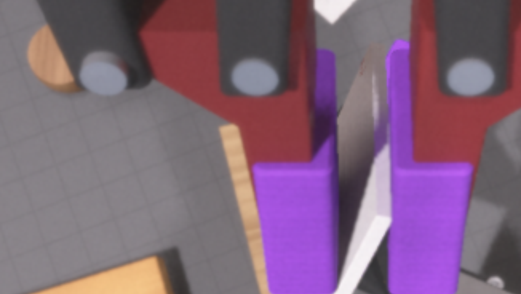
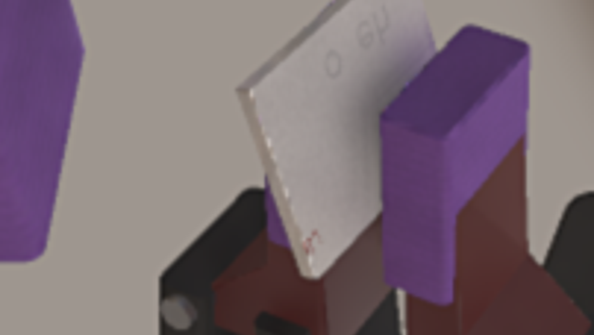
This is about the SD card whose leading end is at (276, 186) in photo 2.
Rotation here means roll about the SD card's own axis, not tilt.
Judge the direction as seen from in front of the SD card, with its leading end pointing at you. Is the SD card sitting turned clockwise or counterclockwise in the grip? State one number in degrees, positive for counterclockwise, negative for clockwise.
18

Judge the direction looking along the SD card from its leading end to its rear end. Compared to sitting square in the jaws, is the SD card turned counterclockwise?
Yes

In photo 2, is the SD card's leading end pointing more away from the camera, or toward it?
Toward

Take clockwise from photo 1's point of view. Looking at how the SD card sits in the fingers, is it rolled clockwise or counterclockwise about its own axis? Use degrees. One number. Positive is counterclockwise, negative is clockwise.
-18
